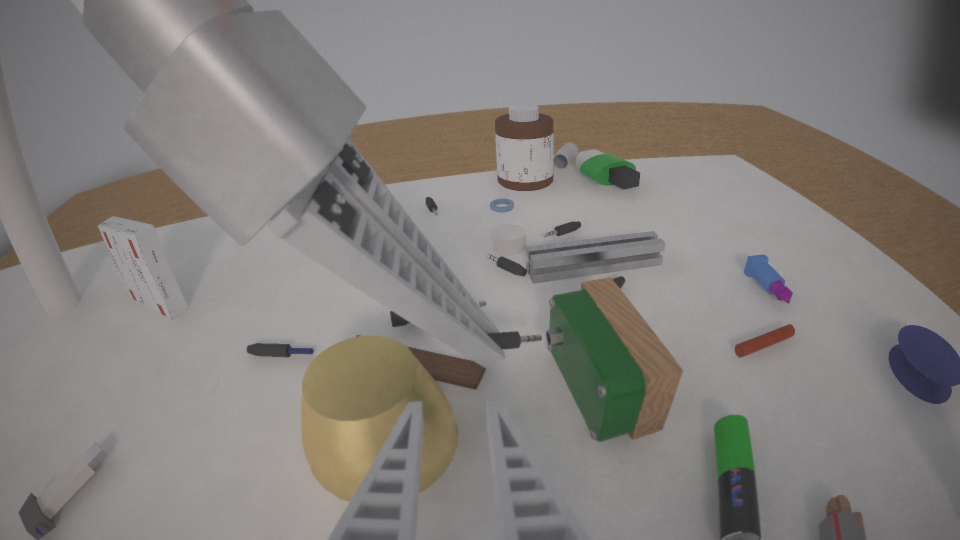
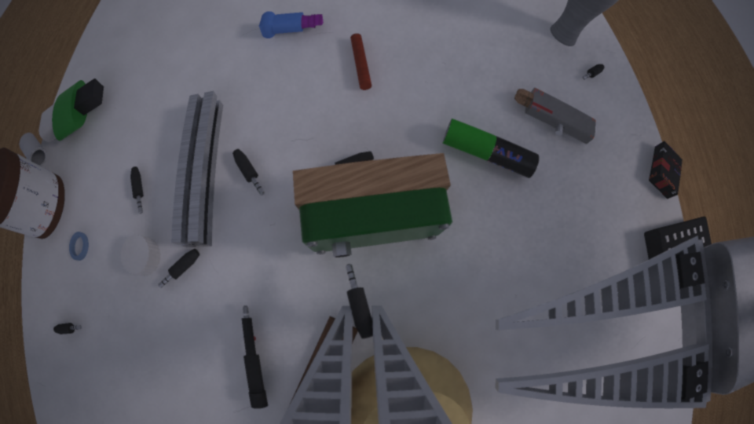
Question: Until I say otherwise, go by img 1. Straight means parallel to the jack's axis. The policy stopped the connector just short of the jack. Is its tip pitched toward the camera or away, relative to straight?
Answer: Its tip is pitched away from the camera.
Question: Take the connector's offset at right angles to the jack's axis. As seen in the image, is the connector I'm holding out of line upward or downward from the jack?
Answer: upward
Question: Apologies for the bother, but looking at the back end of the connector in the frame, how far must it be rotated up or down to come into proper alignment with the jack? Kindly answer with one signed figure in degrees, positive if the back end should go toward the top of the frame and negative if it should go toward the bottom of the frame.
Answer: -6°
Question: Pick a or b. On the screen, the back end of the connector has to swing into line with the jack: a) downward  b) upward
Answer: a
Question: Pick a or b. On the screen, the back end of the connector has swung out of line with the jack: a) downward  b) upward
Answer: b
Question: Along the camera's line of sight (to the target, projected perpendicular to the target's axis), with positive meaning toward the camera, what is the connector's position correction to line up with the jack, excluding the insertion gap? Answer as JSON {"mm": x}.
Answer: {"mm": -5.0}
